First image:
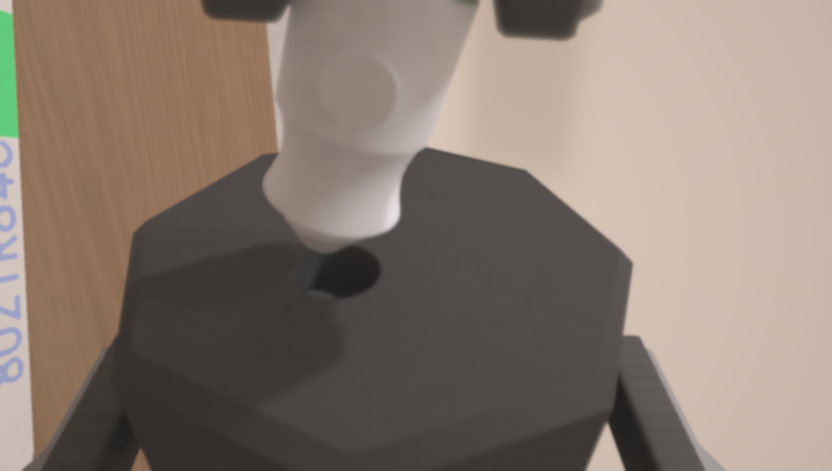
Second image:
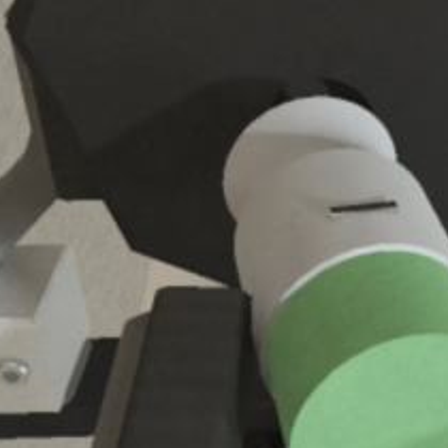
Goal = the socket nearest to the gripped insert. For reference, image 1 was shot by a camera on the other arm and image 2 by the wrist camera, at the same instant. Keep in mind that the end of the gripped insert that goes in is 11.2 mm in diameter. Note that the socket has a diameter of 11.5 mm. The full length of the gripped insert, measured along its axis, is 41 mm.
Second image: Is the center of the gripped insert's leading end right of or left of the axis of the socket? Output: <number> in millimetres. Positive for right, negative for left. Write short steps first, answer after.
Leading end at (299, 141), socket at (320, 128)
Gap along the axis ≈ 4.1 mm
Pushed straight in, it lands at (302, 122)
Its miss has a component of 18.6 px left
Scale that way ≈ 9.93 px/mm
Offset = 18.6 / 9.93 = 1.9 mm
Answer: -1.9
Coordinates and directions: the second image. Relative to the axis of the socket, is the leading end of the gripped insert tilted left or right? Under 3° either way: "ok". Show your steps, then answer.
Leading end at (299, 141)
30 mm back along its center line: (369, 328)
If it were straight, that would be at (260, 334)
The difference has a component of 105.8 px right
At about 13.61 px/mm, that's 105.8 / 13.61 = 7.8 mm
Its back end leans asin(7.8 / 30) = 15° that way, so its leading end points left
Answer: Left
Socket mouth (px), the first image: (336, 269)
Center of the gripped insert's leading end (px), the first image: (321, 239)
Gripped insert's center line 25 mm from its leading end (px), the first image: (375, 40)
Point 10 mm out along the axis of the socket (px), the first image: (333, 202)
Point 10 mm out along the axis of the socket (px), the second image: (312, 177)
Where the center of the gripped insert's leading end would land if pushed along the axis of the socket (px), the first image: (323, 265)
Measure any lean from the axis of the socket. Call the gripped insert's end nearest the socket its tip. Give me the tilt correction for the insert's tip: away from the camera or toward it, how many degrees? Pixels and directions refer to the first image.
Toward the camera, 3°
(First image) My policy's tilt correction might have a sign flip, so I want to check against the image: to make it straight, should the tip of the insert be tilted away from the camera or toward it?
The tip should be tilted toward the camera.
